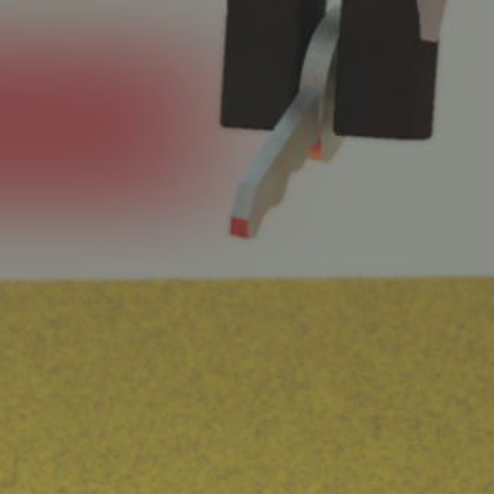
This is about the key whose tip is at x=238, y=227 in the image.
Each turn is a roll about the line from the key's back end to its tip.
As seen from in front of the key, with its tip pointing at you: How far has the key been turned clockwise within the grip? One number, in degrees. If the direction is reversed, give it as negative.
8.8
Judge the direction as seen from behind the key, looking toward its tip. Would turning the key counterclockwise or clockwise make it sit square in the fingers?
Clockwise
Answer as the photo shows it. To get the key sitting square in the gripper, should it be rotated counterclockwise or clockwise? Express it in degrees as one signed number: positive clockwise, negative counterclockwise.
-8.8
